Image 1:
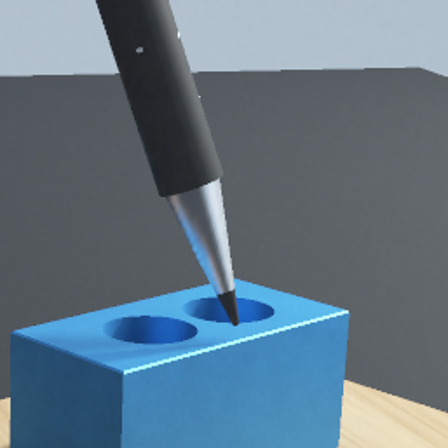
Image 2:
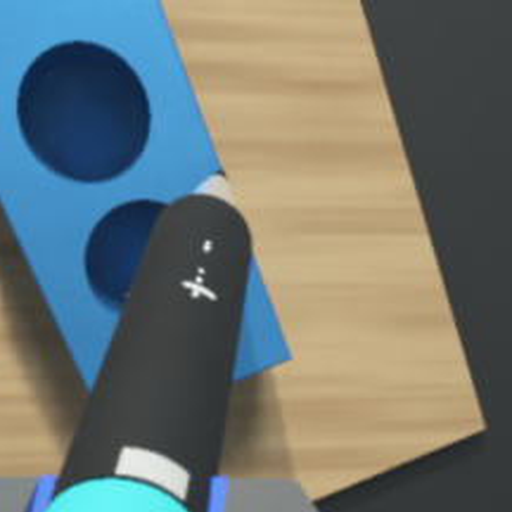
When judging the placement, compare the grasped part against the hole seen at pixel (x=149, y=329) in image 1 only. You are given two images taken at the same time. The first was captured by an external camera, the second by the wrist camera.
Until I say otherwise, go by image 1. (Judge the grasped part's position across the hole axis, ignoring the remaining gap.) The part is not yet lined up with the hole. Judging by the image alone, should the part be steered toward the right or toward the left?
Toward the left
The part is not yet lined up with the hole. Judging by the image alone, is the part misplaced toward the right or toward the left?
Toward the right
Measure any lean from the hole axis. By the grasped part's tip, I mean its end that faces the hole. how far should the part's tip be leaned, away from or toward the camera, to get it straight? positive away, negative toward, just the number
+3°
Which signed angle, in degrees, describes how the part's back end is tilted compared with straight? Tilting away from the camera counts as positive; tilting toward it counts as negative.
+3°
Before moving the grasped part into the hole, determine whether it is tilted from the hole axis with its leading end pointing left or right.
Right
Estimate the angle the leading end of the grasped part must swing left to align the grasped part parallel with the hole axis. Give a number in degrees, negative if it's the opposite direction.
20
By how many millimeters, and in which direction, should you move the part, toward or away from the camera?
5.2 mm away from the camera
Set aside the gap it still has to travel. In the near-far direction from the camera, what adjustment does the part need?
Move it farther from the camera.
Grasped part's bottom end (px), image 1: [236, 324]
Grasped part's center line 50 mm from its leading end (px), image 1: [165, 103]
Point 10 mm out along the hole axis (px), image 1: [151, 286]
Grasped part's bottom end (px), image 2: [221, 173]
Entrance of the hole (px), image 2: [147, 265]
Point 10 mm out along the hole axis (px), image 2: [150, 270]
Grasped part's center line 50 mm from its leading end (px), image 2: [188, 296]
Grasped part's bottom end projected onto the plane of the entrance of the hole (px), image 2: [219, 173]
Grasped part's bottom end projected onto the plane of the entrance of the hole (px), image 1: [235, 339]
